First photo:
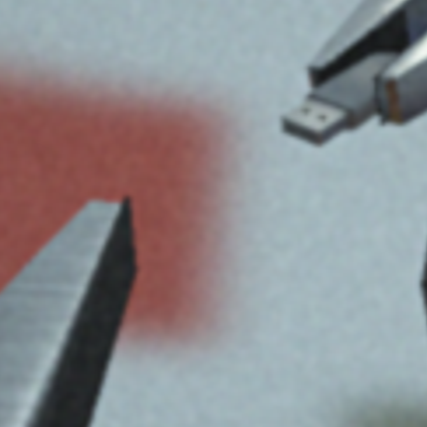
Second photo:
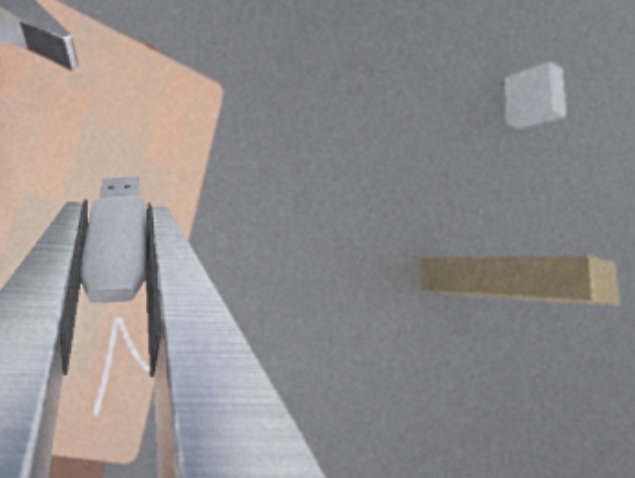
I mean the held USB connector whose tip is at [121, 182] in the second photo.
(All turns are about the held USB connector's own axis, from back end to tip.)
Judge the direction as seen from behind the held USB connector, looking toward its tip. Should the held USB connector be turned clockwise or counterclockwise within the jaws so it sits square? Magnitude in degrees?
10.3° clockwise
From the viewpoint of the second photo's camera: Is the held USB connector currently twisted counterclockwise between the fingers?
Yes
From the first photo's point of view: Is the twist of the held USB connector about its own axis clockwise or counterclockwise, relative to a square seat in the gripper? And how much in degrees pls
10.3° clockwise
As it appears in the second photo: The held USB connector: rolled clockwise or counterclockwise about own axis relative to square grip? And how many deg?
10.3° counterclockwise
